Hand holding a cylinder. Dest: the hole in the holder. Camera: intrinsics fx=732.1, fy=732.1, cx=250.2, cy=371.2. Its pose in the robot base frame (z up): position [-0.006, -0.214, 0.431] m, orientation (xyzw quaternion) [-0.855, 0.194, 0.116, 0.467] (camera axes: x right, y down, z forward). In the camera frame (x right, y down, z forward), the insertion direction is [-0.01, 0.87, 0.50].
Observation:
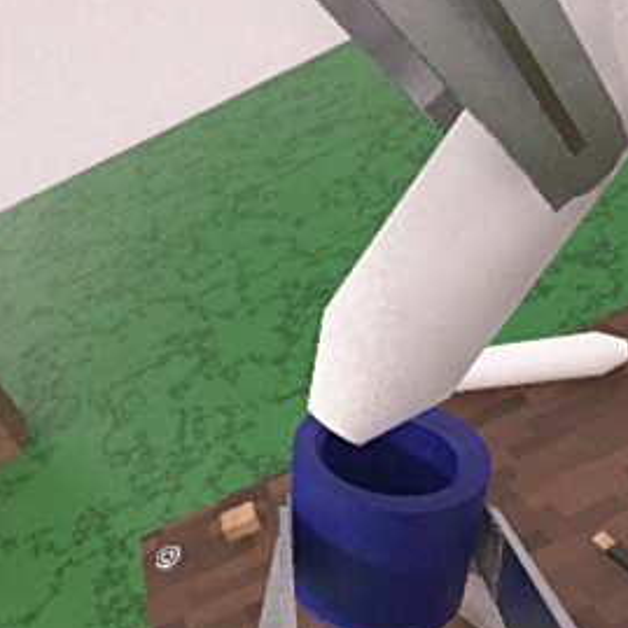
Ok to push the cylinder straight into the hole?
No. Swing the cylinder's back end 29.0° left and 24.7° towards the camera, pivoting on its tip. Move the cylinder 13.0 mm right and 12.1 mm away from the camera. Then push it straight in.

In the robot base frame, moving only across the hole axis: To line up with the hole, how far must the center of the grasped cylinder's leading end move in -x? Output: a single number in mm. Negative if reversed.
-15.4

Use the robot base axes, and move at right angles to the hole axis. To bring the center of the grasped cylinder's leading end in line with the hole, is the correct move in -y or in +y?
+y

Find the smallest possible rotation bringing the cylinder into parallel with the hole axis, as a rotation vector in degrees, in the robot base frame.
[8, -36, -3]

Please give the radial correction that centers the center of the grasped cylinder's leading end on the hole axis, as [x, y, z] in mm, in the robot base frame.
[15.4, 5.7, -6.8]

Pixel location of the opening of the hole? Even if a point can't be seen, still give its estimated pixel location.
(390, 447)

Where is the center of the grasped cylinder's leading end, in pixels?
(334, 425)

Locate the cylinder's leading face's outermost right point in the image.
(361, 443)

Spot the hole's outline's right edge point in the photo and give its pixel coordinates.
(460, 455)

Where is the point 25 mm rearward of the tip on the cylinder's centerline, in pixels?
(402, 330)

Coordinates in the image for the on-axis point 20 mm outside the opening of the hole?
(400, 374)

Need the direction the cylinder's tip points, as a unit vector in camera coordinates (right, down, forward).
[-0.56, 0.81, 0.16]

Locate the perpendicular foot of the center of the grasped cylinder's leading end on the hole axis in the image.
(396, 402)

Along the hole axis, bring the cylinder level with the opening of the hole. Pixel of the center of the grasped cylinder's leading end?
(330, 471)
